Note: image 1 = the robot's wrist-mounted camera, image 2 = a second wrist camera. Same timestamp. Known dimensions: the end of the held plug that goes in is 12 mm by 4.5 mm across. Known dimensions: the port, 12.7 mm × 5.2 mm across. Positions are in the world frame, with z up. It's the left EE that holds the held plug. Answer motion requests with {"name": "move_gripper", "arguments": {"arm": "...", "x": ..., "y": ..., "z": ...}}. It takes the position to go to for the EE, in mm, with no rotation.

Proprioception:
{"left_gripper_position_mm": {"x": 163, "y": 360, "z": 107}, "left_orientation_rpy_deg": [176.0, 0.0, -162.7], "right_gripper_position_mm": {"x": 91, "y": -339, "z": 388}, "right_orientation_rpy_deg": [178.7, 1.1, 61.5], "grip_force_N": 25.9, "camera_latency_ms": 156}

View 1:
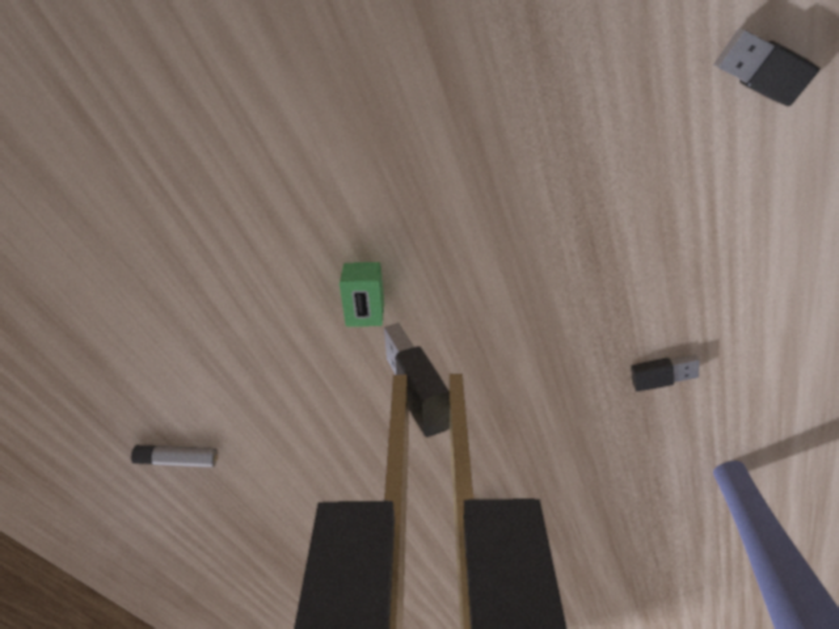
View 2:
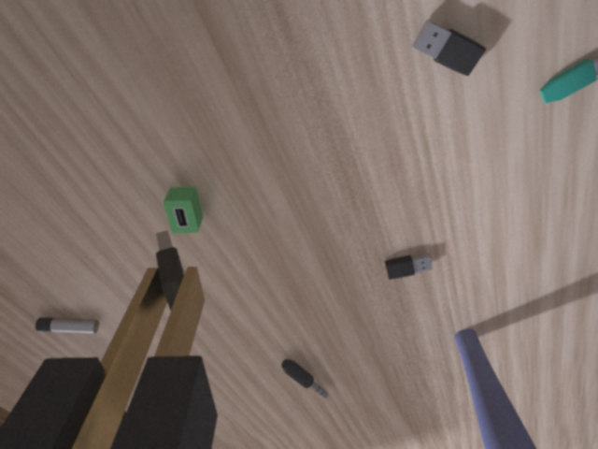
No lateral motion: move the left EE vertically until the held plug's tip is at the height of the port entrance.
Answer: {"name": "move_gripper", "arguments": {"arm": "left", "x": 163, "y": 360, "z": 41}}
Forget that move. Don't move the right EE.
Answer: {"name": "move_gripper", "arguments": {"arm": "right", "x": 91, "y": -339, "z": 388}}
